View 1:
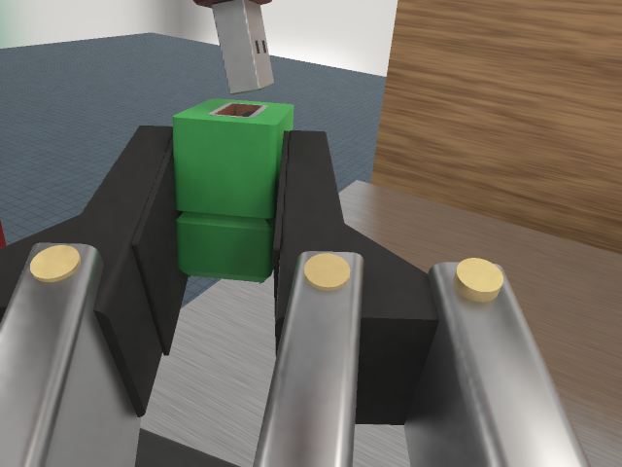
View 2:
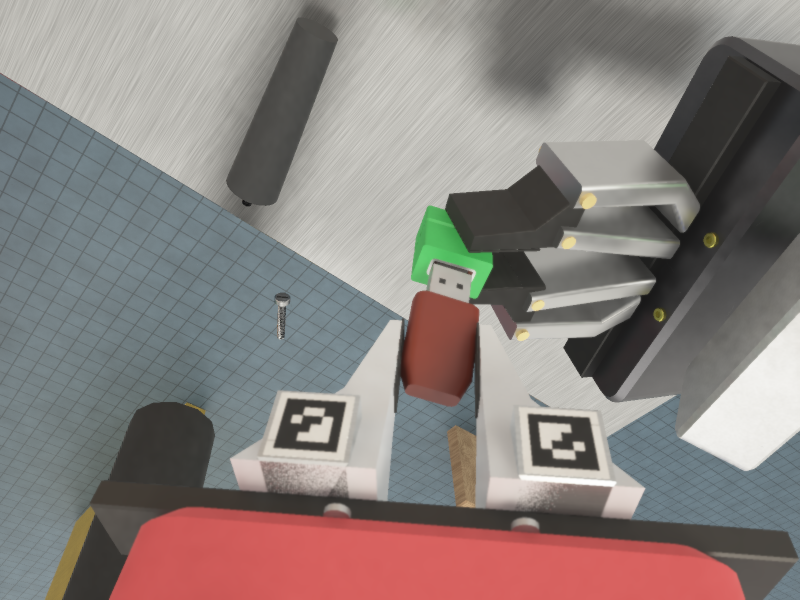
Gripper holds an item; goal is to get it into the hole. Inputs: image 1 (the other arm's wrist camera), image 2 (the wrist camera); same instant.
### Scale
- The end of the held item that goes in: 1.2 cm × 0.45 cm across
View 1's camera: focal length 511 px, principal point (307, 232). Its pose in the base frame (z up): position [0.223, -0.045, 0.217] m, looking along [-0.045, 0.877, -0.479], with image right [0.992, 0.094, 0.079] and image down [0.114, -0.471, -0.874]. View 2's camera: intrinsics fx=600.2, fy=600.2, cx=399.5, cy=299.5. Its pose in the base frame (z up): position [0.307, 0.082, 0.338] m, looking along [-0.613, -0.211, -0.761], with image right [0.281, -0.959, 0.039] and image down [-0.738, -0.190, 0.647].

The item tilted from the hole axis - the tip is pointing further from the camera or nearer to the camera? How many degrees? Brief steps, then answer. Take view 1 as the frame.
If it were straight, the item would be seen about 84° from end-on
It's seen about 87° from end-on
Its rear end leans 87 - 84 = 3° further from the camera, so its tip points nearer to the camera
=> nearer, 3°
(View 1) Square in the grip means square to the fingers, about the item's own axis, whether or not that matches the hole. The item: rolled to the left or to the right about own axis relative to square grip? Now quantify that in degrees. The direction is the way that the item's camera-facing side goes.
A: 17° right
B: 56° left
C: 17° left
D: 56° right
C
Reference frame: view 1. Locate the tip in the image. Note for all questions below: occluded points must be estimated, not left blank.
(253, 89)
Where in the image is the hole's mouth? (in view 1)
(240, 109)
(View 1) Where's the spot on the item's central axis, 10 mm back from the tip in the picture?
(240, 18)
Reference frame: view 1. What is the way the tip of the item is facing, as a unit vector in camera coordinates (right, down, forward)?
[0.16, 0.93, 0.33]
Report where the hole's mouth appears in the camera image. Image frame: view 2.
(451, 272)
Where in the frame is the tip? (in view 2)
(450, 273)
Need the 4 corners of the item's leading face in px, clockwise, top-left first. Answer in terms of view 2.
(433, 262), (472, 274), (467, 283), (429, 271)
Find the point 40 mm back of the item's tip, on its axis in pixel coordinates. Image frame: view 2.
(432, 391)
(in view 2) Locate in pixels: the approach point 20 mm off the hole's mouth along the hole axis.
(449, 316)
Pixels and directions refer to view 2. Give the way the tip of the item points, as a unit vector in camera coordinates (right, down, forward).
[0.16, -0.78, 0.60]
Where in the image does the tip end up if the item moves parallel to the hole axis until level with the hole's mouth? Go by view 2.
(451, 267)
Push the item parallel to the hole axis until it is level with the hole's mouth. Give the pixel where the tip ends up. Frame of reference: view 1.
(253, 110)
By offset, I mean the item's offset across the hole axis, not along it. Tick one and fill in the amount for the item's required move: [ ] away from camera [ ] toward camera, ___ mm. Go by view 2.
Away from camera, 2.0 mm
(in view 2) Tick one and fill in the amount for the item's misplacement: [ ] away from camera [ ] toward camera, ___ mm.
Toward camera, 2.0 mm
